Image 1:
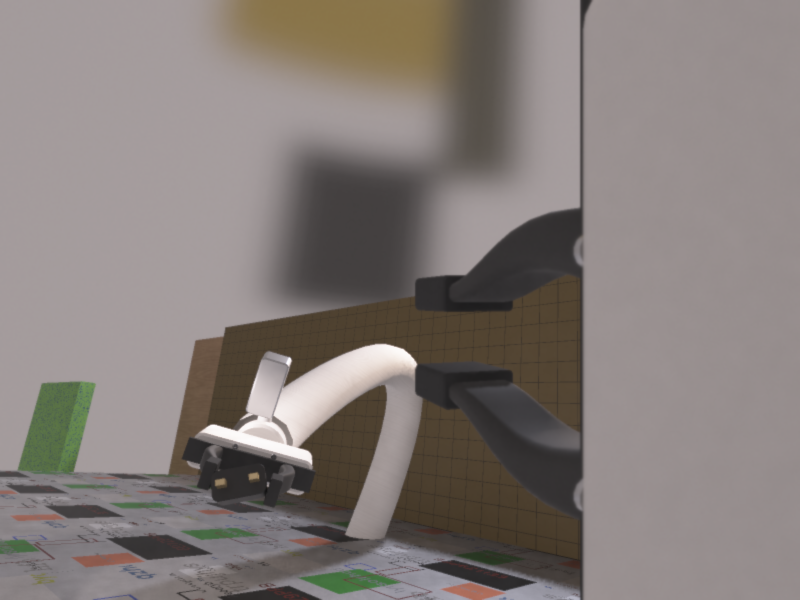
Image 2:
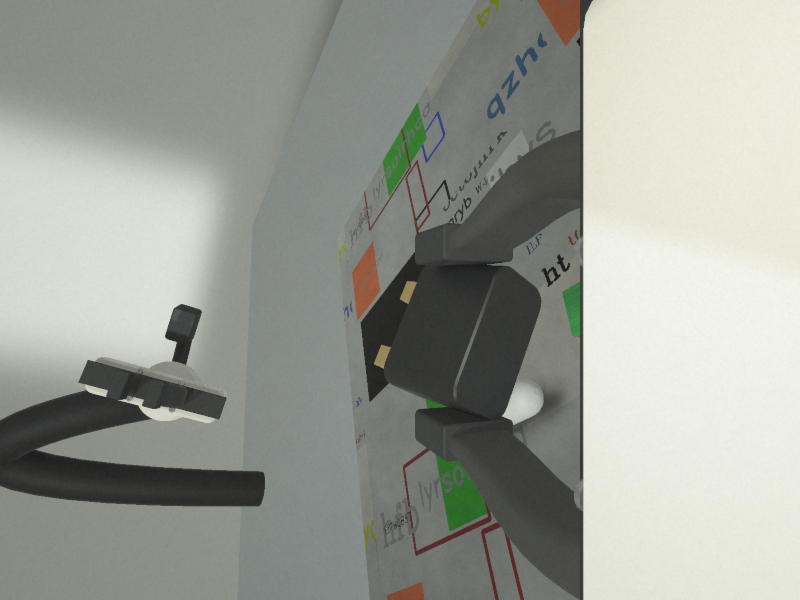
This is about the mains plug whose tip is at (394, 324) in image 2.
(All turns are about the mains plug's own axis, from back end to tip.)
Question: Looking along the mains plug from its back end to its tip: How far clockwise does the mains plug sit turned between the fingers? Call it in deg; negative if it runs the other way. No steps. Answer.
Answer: 24.2
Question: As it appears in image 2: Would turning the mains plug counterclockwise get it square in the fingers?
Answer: Yes
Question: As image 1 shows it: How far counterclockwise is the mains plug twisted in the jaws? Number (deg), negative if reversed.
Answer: 24.2
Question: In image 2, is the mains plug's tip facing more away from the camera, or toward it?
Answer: Away
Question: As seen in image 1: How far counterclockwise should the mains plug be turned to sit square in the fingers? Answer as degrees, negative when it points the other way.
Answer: -24.2
